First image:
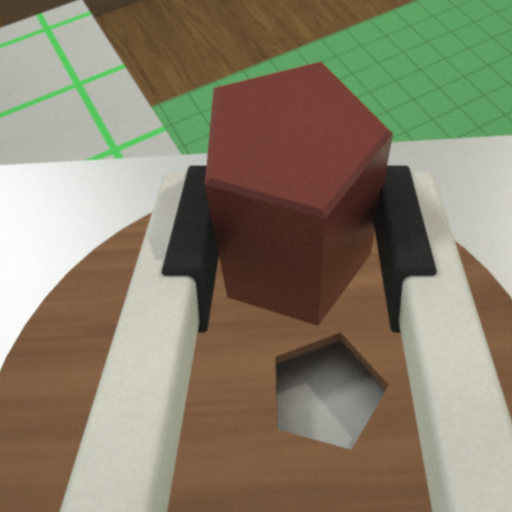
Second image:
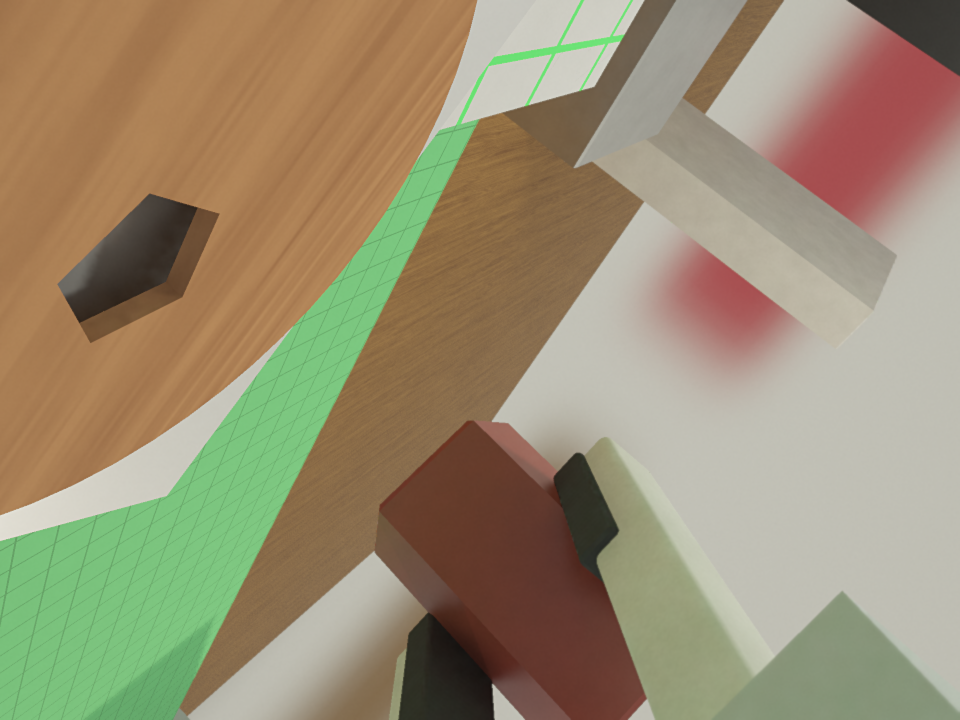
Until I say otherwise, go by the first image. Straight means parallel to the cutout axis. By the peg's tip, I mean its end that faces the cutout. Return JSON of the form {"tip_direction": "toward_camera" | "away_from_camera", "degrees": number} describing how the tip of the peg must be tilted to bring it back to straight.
{"tip_direction": "toward_camera", "degrees": 6}
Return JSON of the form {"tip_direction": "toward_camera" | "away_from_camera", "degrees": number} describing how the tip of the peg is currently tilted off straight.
{"tip_direction": "away_from_camera", "degrees": 6}
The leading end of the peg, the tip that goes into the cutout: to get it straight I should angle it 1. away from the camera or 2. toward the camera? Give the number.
2
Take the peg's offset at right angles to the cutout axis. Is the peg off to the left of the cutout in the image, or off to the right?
It's off to the left.
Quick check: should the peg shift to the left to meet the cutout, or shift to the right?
It should shift to the right.
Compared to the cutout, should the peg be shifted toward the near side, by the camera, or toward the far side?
Toward the near side, 3.7 mm.
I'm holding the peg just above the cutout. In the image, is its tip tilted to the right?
No
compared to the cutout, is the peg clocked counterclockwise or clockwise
clockwise
